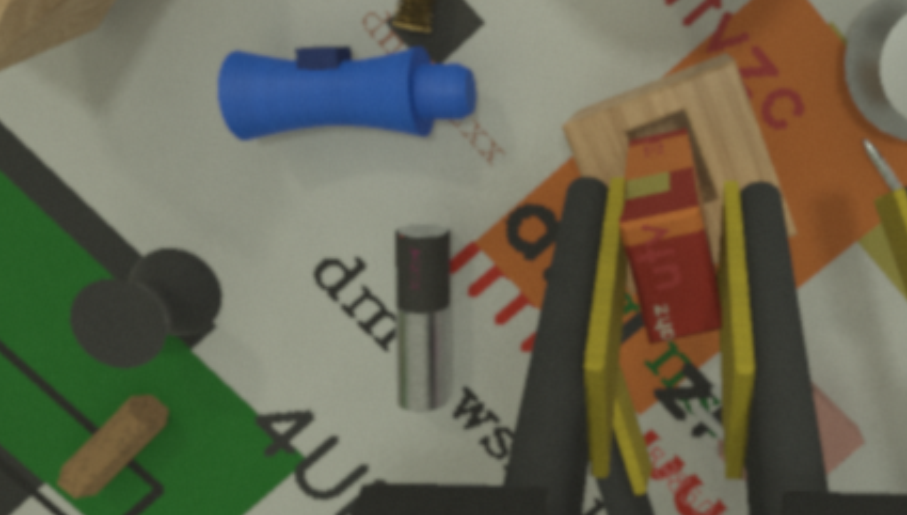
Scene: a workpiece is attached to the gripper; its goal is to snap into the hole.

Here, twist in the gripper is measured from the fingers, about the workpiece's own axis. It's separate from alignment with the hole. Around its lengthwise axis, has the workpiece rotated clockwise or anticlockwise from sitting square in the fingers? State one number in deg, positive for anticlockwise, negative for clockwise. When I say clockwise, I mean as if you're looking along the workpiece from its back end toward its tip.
14
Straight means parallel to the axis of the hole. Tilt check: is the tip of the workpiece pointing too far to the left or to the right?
left
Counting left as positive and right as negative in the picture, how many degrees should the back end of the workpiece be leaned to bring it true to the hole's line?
2°
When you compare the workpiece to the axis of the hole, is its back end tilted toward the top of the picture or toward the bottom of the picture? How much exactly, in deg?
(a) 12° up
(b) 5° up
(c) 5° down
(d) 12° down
c
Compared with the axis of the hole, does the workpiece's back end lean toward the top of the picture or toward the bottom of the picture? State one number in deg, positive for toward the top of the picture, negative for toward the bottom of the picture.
-5
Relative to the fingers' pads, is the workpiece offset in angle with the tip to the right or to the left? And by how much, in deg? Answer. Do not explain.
2° left
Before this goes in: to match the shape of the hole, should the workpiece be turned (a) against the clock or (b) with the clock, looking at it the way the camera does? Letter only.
a
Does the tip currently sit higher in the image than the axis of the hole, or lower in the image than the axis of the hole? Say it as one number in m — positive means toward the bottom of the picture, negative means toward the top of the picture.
-0.0022
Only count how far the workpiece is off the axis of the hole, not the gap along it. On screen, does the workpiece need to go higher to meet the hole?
No
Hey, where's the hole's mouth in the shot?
(672, 166)
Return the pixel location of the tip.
(668, 178)
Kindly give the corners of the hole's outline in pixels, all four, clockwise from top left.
(624, 132), (685, 109), (719, 199), (660, 221)
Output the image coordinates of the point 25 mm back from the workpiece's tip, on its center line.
(670, 219)
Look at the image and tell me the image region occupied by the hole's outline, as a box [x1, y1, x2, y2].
[624, 109, 719, 221]
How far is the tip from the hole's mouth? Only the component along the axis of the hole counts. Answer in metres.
Unclear from nearly end-on: roughly 0.0160 to 0.0360 m. A side view would help.
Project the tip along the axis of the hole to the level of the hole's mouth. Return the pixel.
(670, 157)
